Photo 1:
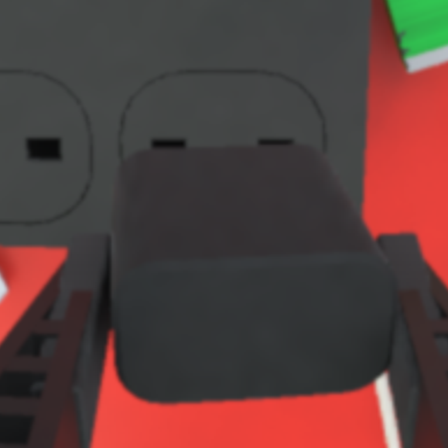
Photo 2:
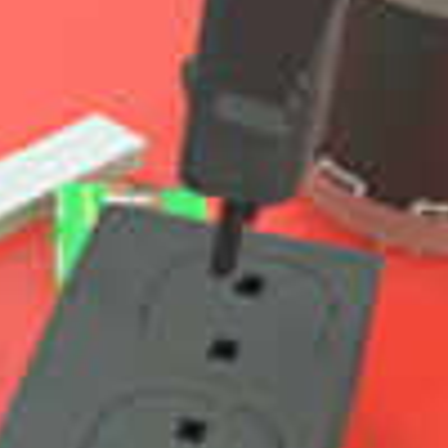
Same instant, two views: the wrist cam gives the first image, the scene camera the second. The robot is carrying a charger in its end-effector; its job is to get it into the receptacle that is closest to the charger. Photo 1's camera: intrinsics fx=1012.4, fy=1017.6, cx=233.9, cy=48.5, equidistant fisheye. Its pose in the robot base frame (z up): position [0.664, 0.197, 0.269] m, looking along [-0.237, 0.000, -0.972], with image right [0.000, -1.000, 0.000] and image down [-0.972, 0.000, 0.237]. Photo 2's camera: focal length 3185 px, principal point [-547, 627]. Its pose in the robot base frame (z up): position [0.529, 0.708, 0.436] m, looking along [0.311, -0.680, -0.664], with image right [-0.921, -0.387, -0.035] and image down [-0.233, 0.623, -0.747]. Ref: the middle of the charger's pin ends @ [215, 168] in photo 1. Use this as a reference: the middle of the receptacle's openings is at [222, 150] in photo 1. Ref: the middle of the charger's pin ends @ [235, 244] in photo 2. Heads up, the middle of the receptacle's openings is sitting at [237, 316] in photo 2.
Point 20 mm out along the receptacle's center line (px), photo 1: [221, 186]
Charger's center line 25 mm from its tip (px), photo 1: [228, 220]
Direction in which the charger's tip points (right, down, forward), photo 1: [-0.11, -0.23, 0.97]
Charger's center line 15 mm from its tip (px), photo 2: [247, 172]
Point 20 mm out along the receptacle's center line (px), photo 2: [251, 229]
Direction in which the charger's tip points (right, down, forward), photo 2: [0.00, 0.81, 0.59]
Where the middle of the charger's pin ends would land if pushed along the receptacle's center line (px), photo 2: [223, 317]
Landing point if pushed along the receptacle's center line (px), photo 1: [216, 140]
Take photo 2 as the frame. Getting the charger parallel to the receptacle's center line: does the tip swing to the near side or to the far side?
Far side
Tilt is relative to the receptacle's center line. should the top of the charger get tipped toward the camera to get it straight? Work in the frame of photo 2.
yes
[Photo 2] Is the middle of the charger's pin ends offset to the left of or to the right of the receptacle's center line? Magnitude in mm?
2.5 mm left
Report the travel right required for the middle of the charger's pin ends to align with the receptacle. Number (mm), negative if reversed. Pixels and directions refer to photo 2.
+2.5
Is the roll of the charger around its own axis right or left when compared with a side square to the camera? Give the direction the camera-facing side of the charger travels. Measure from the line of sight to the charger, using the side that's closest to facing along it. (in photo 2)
Left
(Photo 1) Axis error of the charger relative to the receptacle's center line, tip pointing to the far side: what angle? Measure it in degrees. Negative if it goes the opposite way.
+1
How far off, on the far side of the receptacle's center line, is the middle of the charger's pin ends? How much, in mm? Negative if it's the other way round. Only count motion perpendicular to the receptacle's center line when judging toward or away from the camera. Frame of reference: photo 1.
-2.3
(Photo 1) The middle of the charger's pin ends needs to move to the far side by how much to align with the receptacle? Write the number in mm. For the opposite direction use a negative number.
+2.3
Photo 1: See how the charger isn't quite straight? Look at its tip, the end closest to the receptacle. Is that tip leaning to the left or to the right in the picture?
Left
